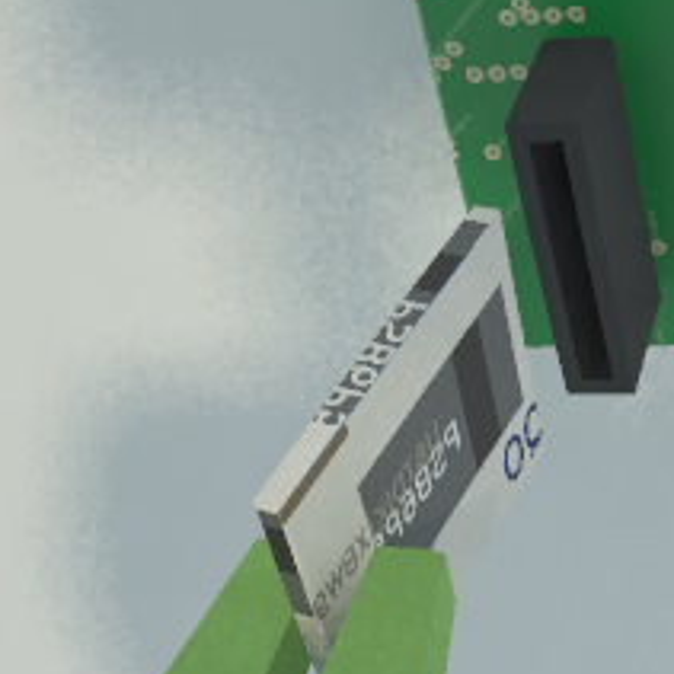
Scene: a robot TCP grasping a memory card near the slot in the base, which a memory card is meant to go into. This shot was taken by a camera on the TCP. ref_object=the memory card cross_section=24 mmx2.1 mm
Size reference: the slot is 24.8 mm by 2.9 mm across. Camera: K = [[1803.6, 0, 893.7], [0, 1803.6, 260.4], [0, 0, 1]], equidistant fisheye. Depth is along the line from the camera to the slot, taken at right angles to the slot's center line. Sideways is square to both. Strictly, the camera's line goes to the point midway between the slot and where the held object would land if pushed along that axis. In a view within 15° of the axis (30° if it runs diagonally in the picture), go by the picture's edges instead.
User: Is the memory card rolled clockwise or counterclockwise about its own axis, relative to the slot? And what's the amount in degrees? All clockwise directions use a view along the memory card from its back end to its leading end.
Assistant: 4 degrees clockwise
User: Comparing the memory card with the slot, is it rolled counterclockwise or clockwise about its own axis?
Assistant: Clockwise
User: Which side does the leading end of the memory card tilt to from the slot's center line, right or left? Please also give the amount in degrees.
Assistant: 11 degrees right
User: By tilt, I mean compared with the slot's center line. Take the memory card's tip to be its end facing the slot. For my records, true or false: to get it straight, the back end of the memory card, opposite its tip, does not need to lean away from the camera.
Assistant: True
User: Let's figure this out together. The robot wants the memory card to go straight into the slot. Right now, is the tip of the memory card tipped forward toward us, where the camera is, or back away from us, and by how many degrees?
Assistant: Forward toward us, 6 degrees.
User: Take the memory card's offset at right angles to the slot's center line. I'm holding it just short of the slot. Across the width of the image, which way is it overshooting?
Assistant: To the left.
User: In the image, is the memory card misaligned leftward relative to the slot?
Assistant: Yes
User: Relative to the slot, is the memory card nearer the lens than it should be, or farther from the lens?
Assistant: Nearer
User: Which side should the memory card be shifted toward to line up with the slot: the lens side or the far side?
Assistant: the far side
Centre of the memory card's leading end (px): (511, 332)
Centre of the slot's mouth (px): (572, 266)
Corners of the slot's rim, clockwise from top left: (527, 142), (562, 141), (613, 379), (581, 379)
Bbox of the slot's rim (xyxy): [527, 141, 613, 379]
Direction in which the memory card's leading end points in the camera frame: [0.28, -0.59, 0.76]
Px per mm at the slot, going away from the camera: 9.3
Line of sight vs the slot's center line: 39 degrees
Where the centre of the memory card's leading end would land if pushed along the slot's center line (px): (547, 233)
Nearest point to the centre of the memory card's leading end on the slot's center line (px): (538, 365)
